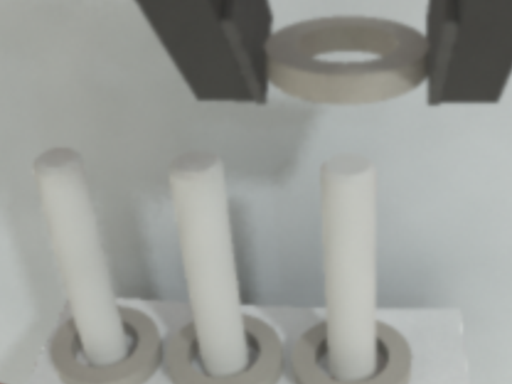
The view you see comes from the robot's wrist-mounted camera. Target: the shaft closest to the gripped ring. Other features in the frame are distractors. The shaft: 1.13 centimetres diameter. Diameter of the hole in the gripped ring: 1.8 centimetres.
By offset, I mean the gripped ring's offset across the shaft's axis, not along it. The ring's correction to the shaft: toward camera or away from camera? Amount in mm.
Away from camera, 6 mm.
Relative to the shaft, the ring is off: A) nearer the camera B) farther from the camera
A
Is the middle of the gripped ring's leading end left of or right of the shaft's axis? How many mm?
0 mm
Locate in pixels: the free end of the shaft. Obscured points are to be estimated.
x=347, y=164
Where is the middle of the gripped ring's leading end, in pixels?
x=347, y=70
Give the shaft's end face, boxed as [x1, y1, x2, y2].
[325, 153, 369, 175]
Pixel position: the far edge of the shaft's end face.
x=347, y=153
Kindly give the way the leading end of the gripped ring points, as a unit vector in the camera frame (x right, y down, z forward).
[-0.02, 0.90, 0.43]
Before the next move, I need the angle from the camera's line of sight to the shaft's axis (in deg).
60°
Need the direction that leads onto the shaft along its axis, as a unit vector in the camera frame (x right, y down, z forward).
[-0.02, 0.90, 0.43]
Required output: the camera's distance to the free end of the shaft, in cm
14.6 cm
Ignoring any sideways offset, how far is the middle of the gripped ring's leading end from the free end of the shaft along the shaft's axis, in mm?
23 mm
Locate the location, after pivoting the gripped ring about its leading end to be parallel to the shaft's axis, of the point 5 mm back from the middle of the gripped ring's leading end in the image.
x=346, y=43
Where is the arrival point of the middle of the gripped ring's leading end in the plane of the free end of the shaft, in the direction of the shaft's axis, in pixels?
x=348, y=179
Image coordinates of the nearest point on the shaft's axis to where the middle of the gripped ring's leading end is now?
x=346, y=57
